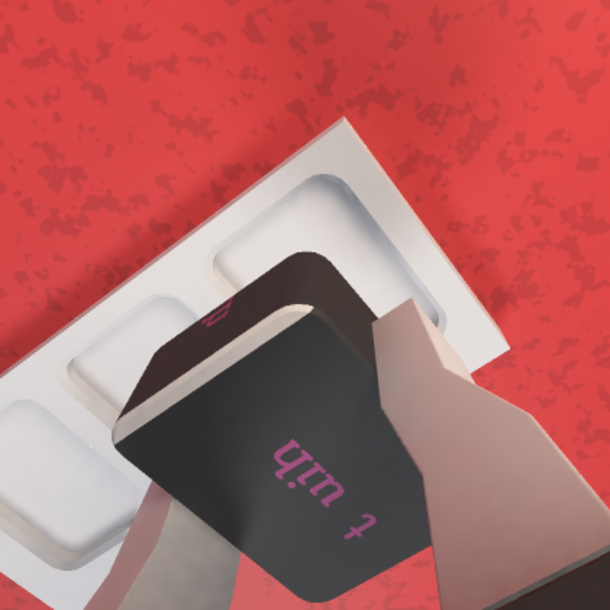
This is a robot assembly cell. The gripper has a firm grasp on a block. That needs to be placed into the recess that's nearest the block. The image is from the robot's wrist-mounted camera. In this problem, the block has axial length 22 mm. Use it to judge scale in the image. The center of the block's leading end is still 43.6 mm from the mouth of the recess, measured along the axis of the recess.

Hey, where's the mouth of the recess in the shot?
[328, 297]
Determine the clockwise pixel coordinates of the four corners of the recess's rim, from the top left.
[201, 265], [328, 171], [448, 327], [329, 403]
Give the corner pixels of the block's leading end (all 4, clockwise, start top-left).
[145, 360], [311, 243], [468, 428], [317, 516]
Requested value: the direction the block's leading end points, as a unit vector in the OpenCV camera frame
[-0.06, -0.38, 0.92]
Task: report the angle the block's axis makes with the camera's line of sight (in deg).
39°
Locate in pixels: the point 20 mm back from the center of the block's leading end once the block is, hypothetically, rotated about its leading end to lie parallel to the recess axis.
[308, 466]
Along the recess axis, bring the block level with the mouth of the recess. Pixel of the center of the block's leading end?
[324, 302]
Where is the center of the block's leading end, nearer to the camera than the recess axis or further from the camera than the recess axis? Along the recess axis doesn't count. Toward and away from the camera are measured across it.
Further
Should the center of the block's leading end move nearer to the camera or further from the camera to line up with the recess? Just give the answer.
Nearer
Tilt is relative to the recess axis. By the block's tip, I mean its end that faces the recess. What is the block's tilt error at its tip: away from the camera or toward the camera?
The tip is off by 2° toward the camera.
